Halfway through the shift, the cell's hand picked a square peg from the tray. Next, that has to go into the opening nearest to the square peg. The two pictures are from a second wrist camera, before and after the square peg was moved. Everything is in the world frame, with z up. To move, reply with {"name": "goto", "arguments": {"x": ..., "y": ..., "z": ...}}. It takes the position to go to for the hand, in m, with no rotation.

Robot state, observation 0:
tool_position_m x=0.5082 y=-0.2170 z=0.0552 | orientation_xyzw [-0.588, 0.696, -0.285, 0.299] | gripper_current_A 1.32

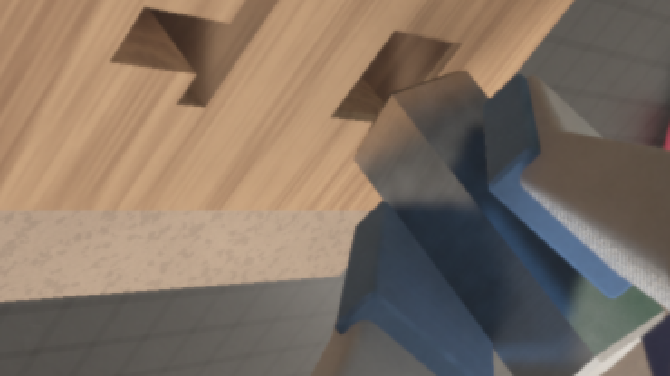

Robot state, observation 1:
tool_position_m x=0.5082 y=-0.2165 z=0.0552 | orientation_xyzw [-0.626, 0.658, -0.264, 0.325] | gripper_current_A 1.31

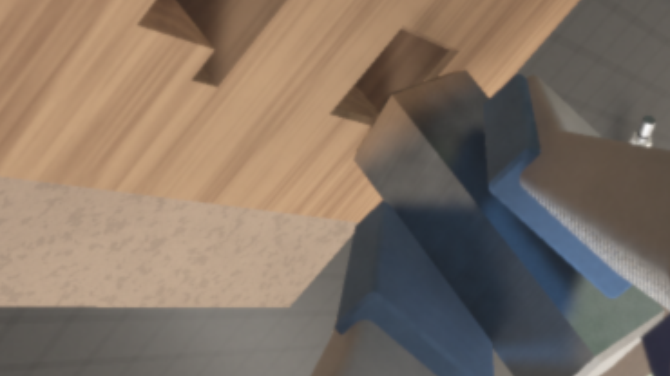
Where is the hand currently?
x=0.5082 y=-0.2165 z=0.0552
